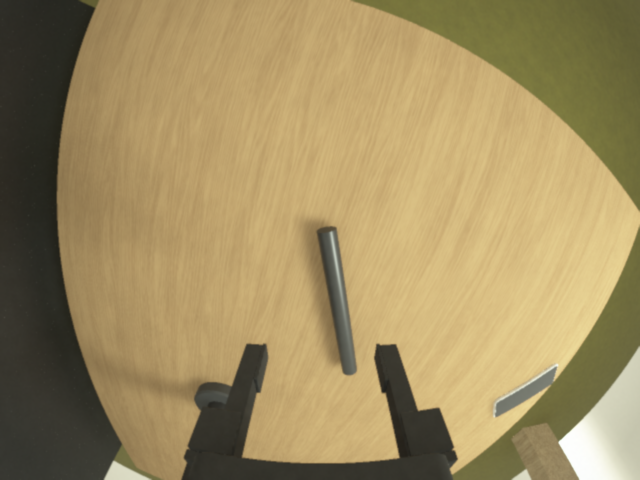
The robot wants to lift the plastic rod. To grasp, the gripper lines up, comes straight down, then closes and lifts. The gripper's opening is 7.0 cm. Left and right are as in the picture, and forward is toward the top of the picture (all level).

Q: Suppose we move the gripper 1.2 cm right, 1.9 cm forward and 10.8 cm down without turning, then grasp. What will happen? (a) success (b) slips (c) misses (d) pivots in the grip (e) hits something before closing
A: a

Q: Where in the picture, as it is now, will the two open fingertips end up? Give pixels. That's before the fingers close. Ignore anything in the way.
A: [298, 259] and [370, 259]

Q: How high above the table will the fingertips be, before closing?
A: 0.8 cm

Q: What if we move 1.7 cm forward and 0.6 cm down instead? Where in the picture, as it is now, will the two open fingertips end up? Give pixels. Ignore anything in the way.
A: [266, 325] and [376, 325]

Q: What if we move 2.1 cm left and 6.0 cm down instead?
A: [256, 301] and [338, 302]

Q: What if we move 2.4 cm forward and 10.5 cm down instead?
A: [284, 255] and [358, 256]

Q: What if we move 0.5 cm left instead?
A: [260, 350] and [367, 351]

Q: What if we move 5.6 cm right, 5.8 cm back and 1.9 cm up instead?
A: [349, 422] and [438, 412]

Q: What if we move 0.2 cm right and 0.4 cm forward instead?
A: [269, 346] and [378, 346]

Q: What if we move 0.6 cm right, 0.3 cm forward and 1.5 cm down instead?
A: [278, 334] and [379, 333]

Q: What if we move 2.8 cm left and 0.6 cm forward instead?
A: [226, 340] and [332, 344]
